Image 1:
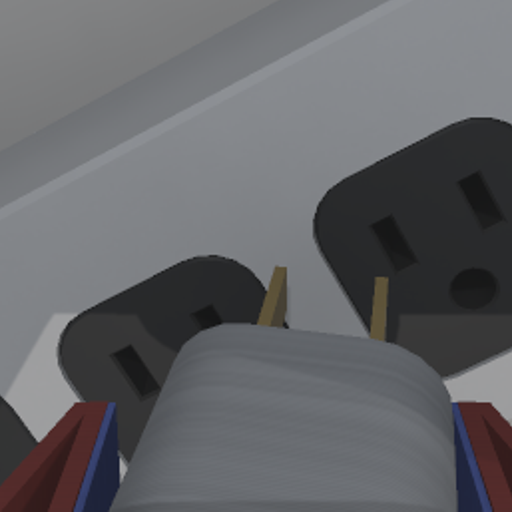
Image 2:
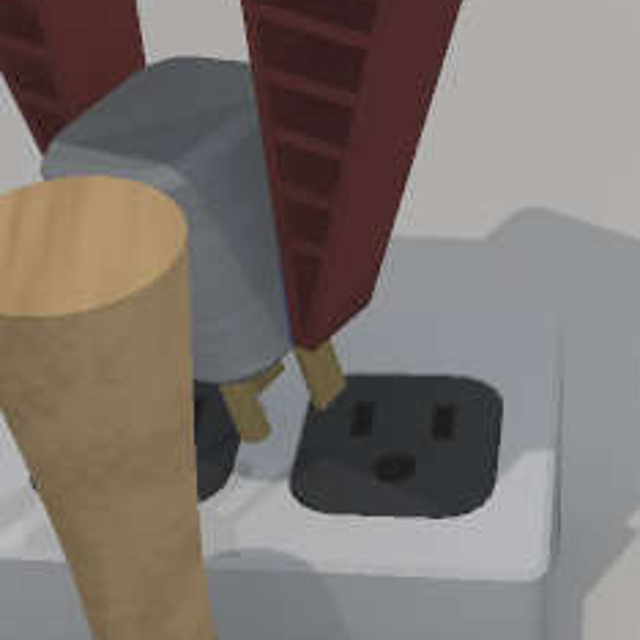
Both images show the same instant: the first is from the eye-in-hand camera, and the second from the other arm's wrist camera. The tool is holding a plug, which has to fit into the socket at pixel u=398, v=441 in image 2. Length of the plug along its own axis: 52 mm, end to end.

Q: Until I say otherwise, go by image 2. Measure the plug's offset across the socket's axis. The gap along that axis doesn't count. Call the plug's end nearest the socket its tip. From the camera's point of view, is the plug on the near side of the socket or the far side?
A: The far side.

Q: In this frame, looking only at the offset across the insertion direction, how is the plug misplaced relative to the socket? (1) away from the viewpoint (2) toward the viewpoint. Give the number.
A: 1

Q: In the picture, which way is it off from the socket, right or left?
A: left

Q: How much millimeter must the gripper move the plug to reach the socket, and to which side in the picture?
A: 17.4 mm to the right

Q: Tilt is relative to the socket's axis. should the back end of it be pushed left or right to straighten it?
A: right

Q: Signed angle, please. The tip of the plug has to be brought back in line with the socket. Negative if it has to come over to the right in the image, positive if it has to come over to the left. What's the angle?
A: 11°

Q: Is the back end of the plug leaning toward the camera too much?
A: No

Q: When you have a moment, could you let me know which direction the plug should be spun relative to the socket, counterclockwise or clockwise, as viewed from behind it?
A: Counterclockwise

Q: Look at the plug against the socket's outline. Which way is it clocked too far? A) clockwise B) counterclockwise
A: A

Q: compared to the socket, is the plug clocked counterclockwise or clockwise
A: clockwise
